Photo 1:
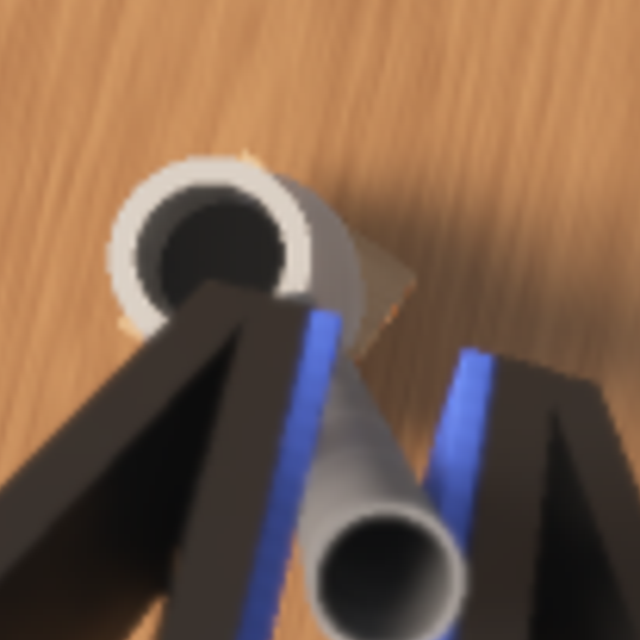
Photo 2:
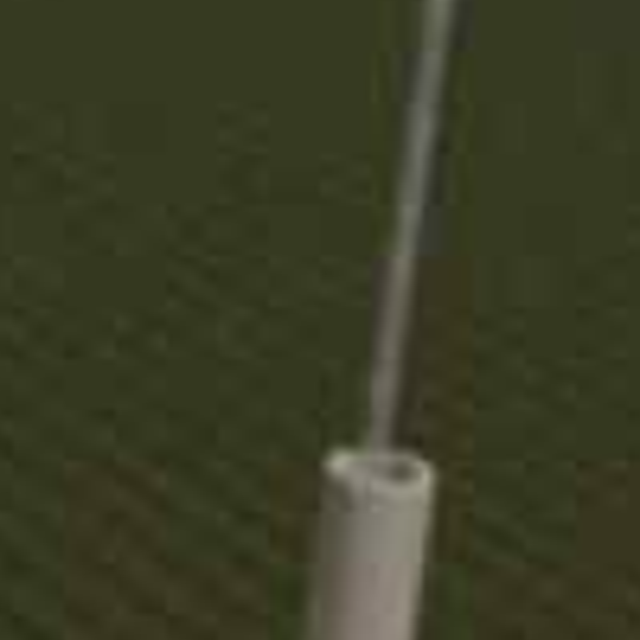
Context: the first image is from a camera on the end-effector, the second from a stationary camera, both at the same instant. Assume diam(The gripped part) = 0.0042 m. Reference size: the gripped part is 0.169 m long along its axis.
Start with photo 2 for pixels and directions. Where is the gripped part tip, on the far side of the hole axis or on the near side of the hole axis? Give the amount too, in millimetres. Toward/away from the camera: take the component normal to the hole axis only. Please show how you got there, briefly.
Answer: Tip at (370, 446), hole at (380, 469)
Gap along the axis ≈ 0.3 mm
Pushed straight in, it lands at (370, 449)
Its miss has a component of 18.6 px to the far side
Scale that way ≈ 2.56 px/mm
Offset = 18.6 / 2.56 = 7.3 mm
So: Far side, 7.3 mm
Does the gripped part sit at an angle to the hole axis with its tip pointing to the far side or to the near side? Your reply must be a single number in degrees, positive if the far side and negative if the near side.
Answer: -4
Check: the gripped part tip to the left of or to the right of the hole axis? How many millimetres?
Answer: Left, 1.8 mm
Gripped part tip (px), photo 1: (295, 319)
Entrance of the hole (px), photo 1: (210, 256)
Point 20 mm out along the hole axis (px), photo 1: (196, 246)
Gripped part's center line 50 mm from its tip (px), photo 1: (307, 355)
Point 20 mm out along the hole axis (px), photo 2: (400, 324)
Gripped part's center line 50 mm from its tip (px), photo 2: (423, 81)
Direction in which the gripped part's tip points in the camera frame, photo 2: [-0.14, 0.99, 0.03]
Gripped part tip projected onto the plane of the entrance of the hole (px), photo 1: (295, 319)
